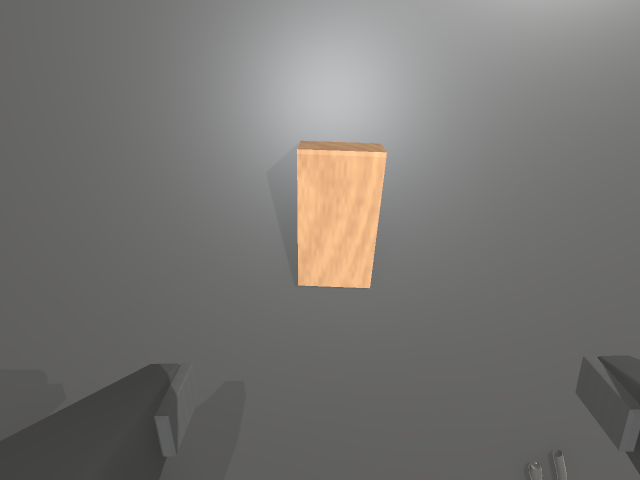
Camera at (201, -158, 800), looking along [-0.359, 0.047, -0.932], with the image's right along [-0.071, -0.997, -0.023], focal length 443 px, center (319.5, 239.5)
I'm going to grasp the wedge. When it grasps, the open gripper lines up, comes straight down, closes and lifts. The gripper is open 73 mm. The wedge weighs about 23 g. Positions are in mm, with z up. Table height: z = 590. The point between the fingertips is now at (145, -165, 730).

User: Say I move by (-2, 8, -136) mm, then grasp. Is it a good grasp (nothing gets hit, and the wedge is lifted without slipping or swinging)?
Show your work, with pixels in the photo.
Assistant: Open fingertips: (261, 200) and (413, 196)
Their height above the table: 4 mm
Way in: clear.
The fingers overlap it by 14 mm from their tips.
Width at the pads: 37 mm
Once gripped, the pads press on it head-on.
Weight: about 23 g
Center of mass: (338, 203), 1 mm horizontally from the middle of where it's gripped
The pads can hold that.
Answer: Yes.
